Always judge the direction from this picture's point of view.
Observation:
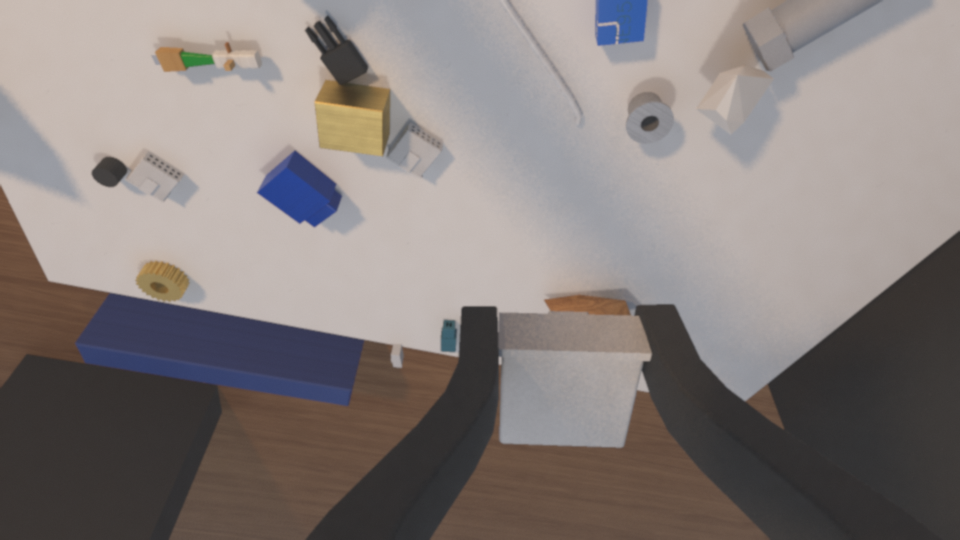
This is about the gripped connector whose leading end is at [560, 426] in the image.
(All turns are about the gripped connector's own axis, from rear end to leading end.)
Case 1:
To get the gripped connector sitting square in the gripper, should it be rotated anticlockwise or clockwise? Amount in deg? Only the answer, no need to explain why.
Anticlockwise, 2°

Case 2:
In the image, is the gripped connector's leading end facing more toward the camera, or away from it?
Away
